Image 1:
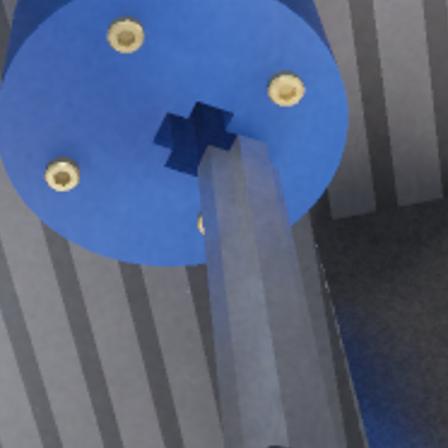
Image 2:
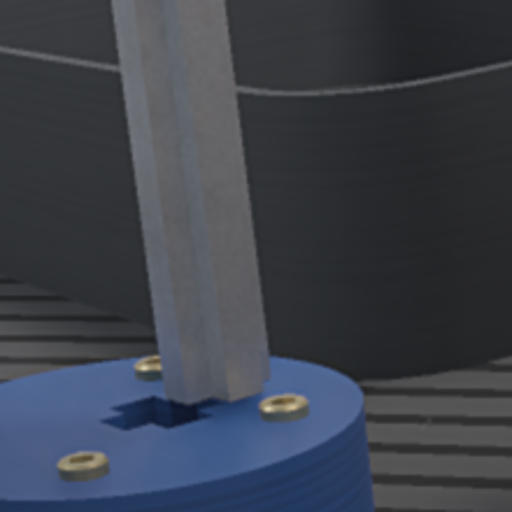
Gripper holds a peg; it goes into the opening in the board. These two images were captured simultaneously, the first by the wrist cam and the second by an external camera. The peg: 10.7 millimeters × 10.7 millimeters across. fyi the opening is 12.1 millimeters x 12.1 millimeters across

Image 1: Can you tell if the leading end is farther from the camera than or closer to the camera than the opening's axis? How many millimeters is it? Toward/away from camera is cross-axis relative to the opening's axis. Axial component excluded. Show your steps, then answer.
Image 1: leading end at [237, 166], opening at [198, 140]
Image 2: leading end at [218, 389], opening at [160, 412]
Let g be the gap along the axis, d the offset away from image 1's camera, and s the offset to the right in image 1
s ≈ 4.9 mm
In image 1 it looks 4.1 mm out along the axis: 0.64 g + 0.77 d - 0.02 s = 4.1
In image 2 it looks 1.6 mm out along the axis: 0.96 g - 0.14 d + 0.24 s = 1.6
Solving: g = 1.1 mm, d = 4.5 mm
Answer: 4.5 mm farther

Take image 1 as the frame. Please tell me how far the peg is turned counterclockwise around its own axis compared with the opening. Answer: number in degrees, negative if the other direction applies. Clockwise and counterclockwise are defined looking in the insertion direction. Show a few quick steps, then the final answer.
Across its leading end, its midline runs from [202, 155] to [271, 177]
Matched to the opening, that would run from [203, 155] to [271, 178]
So it's rolled about 1° counterclockwise
Answer: 1

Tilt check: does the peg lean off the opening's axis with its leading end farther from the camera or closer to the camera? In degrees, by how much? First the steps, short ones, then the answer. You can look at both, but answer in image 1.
If it were straight, the peg would be seen about 41° from end-on
It's seen about 41° from end-on
Its rear end leans 41 - 41 = 0°
Answer: 0°

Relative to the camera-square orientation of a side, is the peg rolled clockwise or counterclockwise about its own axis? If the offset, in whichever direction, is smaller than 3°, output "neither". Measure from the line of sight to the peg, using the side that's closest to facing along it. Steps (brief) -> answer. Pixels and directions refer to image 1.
Across its leading end, its midline runs from [202, 155] to [271, 177]
Square to the camera, that would run from [200, 171] to [274, 162]
So it's rolled about 30° clockwise
Answer: Clockwise

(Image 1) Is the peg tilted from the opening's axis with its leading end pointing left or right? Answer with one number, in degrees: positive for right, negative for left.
1
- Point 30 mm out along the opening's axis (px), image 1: [220, 318]
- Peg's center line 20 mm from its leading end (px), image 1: [254, 279]
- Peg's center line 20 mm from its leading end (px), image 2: [194, 206]
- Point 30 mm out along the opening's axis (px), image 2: [126, 132]
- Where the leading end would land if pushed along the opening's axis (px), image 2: [220, 399]
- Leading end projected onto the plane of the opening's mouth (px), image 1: [236, 161]
